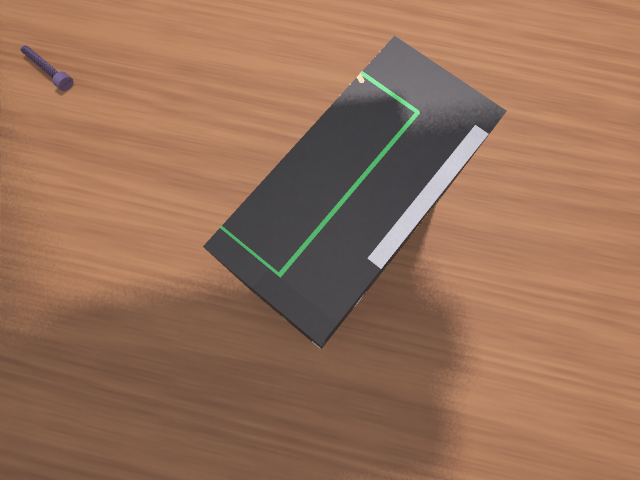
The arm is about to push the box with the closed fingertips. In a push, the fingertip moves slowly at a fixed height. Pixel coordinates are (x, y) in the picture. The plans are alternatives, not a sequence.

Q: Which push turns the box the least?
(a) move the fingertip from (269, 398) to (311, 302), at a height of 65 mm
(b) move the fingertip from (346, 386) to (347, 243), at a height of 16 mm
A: (a)
